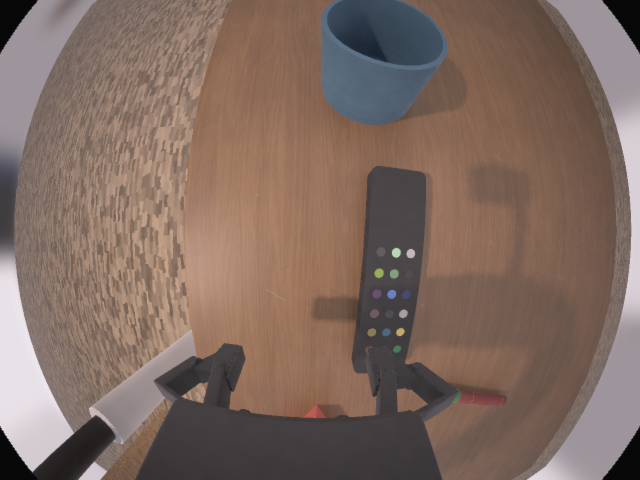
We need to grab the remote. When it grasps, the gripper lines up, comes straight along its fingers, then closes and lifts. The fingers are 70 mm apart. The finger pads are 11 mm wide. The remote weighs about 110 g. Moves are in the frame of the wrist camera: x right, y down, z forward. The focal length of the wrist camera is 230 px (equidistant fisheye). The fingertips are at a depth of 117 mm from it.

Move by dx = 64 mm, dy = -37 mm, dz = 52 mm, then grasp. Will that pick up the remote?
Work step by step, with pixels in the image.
Open fingertips: (347, 278) and (432, 275)
Their height above the table: 15 mm
Way in: clear.
The fingers overlap it by 4 mm from their tips.
Width at the pads: 44 mm
Once gripped, the pads press on it head-on.
Weight: about 110 g
Center of mass: (390, 276)
The pads can hold that.
Answer: Yes.
